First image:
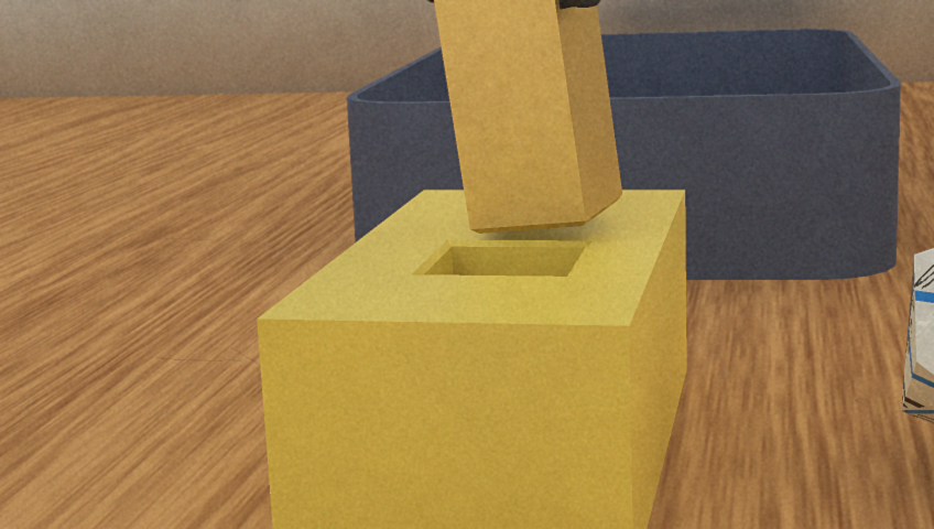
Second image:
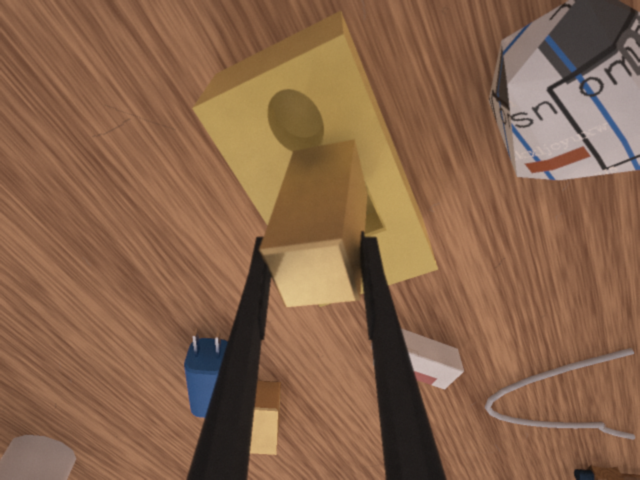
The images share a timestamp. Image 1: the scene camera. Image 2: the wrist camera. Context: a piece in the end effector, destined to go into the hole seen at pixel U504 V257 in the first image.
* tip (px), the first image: (548, 217)
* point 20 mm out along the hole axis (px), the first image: (500, 140)
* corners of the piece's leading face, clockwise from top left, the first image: (478, 233), (517, 209), (616, 201), (582, 226)
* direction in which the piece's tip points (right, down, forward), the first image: [0.15, 0.97, 0.21]
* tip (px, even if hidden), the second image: (331, 170)
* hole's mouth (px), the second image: (344, 216)
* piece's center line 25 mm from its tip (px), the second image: (323, 211)
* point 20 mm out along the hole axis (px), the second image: (345, 247)
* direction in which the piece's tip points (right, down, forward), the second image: [0.12, -0.63, 0.77]
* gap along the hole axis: 2.5 mm
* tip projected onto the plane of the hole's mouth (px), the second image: (331, 167)
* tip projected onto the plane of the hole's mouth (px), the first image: (549, 230)
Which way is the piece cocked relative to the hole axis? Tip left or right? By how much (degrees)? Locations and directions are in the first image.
6 degrees right
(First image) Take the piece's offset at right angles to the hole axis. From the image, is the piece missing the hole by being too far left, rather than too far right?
No
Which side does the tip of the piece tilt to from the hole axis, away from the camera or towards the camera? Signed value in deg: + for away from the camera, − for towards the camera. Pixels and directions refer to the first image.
-1
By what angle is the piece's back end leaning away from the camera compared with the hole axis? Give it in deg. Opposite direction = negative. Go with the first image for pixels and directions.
+1
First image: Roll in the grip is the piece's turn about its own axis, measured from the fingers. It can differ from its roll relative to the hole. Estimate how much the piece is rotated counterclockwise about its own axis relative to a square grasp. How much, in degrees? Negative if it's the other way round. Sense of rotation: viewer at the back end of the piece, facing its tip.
+15
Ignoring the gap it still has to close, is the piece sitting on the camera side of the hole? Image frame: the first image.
No
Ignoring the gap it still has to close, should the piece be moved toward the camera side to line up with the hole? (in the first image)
Yes
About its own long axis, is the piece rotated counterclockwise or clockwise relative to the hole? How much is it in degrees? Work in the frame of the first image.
10 degrees clockwise
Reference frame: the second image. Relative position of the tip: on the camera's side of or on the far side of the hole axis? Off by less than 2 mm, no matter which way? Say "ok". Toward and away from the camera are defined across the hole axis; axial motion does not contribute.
camera's side
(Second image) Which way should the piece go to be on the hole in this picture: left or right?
right
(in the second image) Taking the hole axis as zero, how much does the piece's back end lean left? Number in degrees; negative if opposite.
+6
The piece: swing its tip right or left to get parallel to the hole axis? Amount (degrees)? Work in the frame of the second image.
6 degrees left
